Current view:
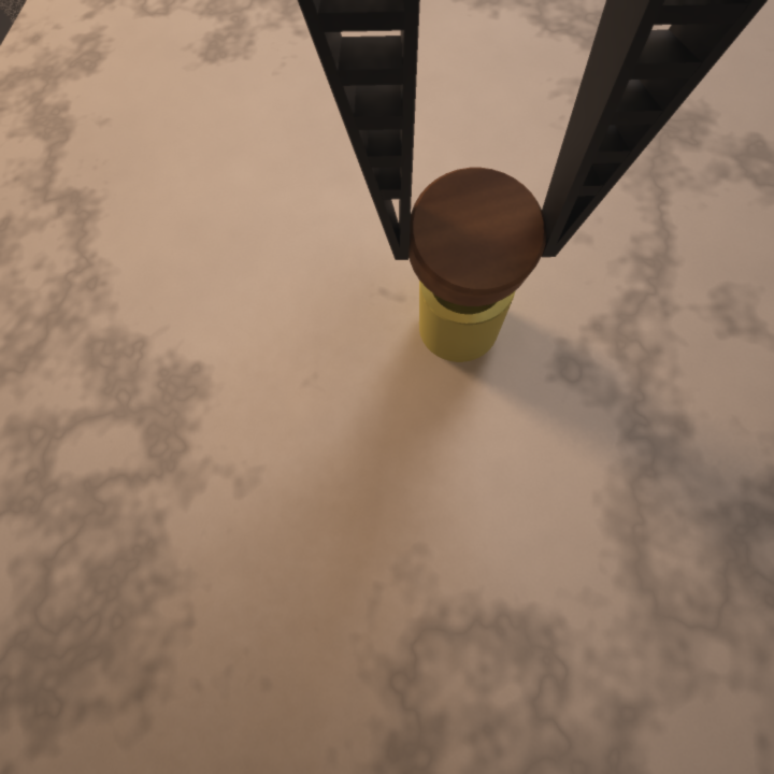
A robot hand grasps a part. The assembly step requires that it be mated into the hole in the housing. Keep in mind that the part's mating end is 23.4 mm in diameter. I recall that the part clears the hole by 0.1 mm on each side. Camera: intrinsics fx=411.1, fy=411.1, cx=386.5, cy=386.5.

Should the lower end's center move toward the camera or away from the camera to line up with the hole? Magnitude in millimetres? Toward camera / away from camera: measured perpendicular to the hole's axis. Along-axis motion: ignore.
3.4 mm away
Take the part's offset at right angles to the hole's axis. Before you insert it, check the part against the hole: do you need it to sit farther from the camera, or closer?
Farther
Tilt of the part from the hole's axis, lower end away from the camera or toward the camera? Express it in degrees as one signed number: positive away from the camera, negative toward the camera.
+9
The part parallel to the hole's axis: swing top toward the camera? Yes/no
No
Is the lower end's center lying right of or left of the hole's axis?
Left
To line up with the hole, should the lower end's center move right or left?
Right
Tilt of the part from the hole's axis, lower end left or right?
Left
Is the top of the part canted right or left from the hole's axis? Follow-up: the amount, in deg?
6 degrees right
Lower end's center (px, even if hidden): (460, 273)
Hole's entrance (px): (467, 281)
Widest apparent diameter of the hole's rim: 75 px
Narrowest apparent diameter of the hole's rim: 63 px
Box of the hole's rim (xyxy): [430, 250, 504, 314]
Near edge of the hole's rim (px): (461, 313)
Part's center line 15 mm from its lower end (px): (469, 248)
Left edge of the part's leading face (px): (429, 267)
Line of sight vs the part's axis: 26 degrees
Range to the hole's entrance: 13.7 cm
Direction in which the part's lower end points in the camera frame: [0.01, 0.15, 0.99]
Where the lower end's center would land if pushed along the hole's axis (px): (457, 289)
